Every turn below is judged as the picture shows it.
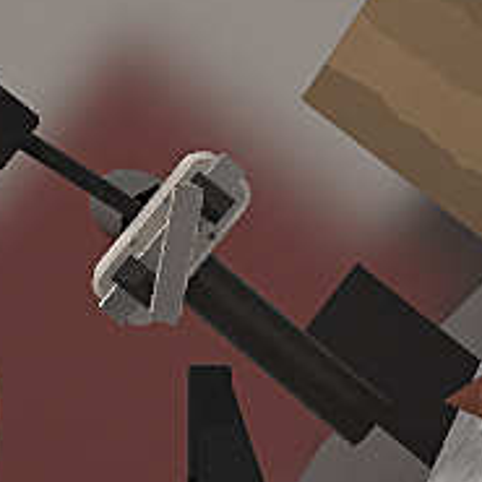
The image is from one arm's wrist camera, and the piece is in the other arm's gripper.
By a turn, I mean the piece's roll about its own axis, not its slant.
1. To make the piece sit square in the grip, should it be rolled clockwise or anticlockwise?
clockwise
